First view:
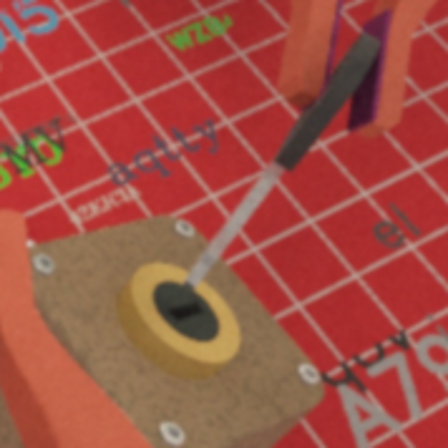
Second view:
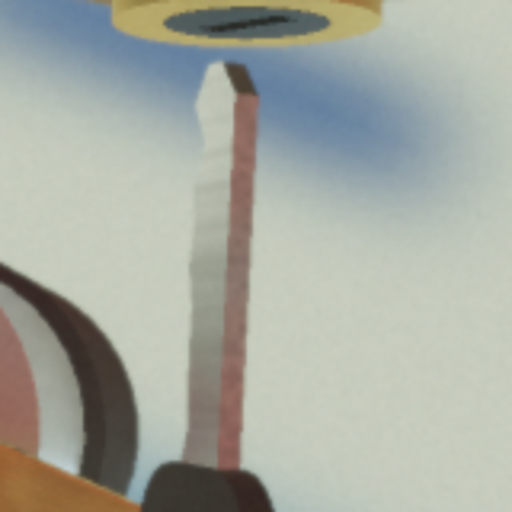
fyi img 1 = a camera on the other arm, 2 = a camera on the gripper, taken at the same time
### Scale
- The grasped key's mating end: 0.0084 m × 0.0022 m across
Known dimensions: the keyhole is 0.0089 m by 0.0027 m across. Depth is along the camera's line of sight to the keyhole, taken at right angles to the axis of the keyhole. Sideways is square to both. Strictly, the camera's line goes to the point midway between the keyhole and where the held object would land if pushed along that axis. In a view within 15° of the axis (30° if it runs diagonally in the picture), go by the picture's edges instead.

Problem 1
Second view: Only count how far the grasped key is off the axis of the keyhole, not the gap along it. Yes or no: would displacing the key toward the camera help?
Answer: No

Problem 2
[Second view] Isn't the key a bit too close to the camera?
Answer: Yes

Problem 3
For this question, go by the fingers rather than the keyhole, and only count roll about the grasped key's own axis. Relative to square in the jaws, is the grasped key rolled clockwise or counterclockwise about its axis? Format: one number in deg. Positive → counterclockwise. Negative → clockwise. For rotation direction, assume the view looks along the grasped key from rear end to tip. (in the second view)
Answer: -25

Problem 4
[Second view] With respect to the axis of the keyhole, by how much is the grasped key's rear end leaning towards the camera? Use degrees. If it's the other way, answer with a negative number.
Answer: 1

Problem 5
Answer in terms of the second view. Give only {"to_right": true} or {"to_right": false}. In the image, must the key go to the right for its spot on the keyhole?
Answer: {"to_right": true}

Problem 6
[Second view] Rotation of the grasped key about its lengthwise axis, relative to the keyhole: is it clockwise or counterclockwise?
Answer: Counterclockwise
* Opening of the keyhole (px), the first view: [186, 311]
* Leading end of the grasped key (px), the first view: [188, 284]
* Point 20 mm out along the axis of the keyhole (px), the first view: [247, 241]
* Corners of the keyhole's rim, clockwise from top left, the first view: [167, 310], [195, 301], [204, 311], [176, 321]
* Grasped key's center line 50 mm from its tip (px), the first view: [343, 79]
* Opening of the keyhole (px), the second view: [246, 23]
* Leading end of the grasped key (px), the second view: [226, 65]
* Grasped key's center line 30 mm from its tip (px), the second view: [209, 421]
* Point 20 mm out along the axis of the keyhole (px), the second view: [245, 259]
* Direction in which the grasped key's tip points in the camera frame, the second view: [0.05, -1.00, -0.07]
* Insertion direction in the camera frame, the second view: [0.00, -1.00, -0.10]
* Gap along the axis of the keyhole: 3.9 mm
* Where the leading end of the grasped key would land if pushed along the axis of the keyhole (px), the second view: [227, 17]
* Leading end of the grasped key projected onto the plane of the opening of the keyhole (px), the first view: [177, 297]

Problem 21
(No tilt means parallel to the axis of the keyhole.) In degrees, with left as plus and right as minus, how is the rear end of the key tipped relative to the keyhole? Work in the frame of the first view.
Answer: +3°

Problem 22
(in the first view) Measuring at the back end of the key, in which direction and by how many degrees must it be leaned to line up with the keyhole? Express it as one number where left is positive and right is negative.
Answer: -3°
